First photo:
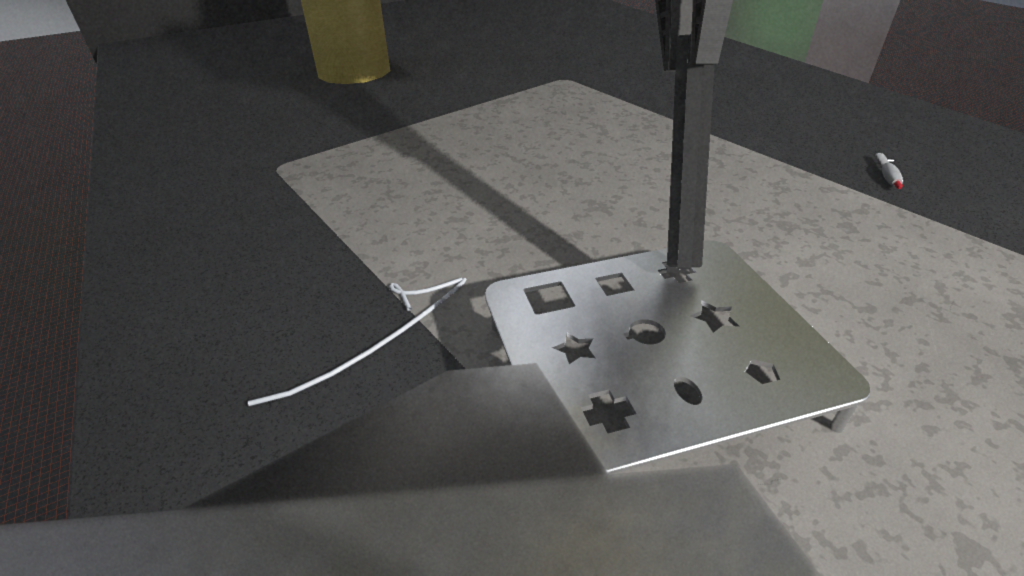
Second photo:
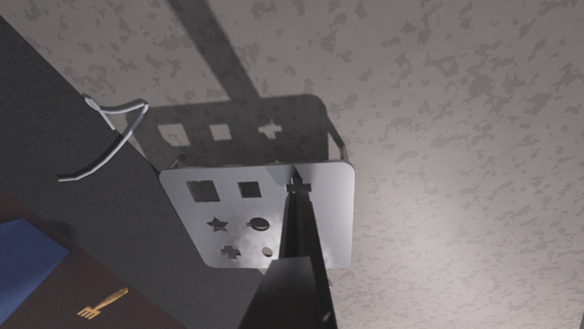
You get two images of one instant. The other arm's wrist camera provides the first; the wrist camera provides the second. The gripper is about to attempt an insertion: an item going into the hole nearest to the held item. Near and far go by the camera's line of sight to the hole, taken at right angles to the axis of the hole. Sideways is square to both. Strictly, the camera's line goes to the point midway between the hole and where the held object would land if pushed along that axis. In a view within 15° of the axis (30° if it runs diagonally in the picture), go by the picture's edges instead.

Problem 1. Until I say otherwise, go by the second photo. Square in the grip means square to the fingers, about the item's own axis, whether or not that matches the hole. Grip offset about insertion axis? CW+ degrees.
+31°
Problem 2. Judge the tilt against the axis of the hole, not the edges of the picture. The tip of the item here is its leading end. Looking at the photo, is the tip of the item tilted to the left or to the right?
To the left.
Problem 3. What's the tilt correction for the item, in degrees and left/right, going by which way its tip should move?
2° right
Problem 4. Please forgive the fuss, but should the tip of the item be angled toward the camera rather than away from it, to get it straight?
Yes
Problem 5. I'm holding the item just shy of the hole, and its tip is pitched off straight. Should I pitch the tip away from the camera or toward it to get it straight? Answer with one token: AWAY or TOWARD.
TOWARD
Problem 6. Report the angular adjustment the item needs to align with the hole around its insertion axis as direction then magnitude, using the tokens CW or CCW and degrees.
CCW 31
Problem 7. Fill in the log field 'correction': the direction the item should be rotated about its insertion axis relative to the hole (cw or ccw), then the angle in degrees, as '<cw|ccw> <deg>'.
ccw 31
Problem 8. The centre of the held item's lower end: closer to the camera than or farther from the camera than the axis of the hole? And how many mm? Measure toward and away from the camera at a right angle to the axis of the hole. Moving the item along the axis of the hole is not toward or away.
farther, 4.4 mm
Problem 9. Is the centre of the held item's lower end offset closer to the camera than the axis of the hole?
no
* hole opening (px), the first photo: [676, 271]
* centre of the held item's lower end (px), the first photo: [684, 266]
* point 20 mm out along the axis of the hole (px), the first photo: [684, 236]
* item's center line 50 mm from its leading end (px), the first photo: [689, 154]
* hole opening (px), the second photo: [298, 188]
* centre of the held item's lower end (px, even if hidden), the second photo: [298, 199]
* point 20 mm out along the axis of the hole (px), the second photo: [296, 210]
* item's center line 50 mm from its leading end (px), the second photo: [300, 237]
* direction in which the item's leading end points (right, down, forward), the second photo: [0.01, -0.20, 0.98]
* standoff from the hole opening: 6.1 mm
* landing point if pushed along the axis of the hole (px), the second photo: [299, 193]
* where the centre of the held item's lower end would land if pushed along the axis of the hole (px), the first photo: [681, 276]
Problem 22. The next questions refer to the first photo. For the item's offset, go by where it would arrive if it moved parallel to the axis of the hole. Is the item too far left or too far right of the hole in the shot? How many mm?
Right, 2.7 mm
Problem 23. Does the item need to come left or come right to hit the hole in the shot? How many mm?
Left, 2.7 mm
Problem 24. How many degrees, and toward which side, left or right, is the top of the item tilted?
9 degrees, left
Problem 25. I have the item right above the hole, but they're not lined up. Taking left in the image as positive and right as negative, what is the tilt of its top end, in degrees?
9°
